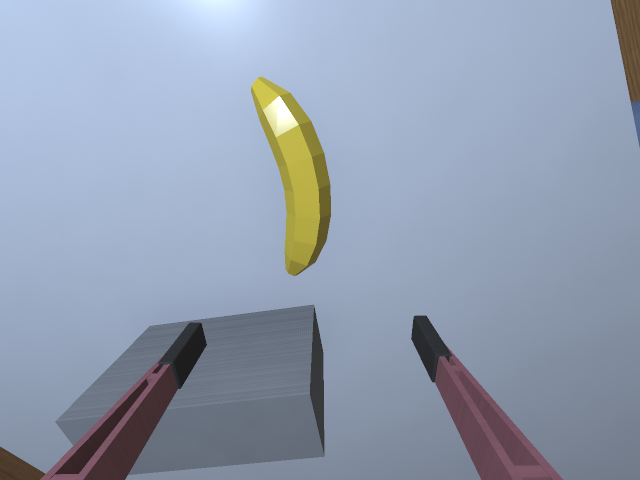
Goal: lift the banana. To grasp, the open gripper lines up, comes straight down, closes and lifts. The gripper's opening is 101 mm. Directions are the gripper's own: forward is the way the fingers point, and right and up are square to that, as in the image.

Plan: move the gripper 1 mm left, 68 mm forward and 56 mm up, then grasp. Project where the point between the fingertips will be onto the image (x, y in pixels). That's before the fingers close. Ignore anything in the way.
[306, 192]

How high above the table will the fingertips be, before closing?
8 mm

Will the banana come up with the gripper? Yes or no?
Yes

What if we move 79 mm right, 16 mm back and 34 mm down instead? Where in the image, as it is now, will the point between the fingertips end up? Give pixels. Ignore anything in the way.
[479, 409]

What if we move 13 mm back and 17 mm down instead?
[309, 379]

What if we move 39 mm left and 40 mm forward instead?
[249, 289]

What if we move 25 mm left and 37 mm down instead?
[265, 387]

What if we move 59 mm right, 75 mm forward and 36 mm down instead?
[387, 300]

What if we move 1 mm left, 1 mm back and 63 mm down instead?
[312, 420]

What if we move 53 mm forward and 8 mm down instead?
[312, 287]

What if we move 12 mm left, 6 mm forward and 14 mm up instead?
[282, 298]
